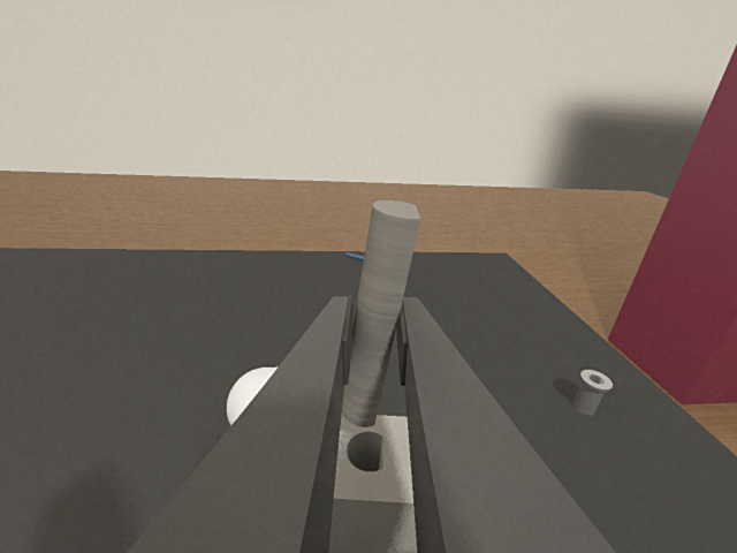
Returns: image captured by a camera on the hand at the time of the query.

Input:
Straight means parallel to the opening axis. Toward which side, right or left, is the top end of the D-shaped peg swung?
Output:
right
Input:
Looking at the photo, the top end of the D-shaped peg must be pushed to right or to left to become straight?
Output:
left
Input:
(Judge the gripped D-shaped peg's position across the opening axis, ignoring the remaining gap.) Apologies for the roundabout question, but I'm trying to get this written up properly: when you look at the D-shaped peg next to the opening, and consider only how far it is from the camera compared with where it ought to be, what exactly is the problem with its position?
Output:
It's too far from the camera
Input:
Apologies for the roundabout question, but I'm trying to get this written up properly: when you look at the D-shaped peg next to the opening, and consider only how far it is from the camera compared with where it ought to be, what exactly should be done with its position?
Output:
Move it closer to the camera
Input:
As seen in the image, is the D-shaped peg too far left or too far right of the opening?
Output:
Too far left
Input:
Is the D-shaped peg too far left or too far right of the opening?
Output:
left
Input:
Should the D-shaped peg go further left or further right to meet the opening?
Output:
right
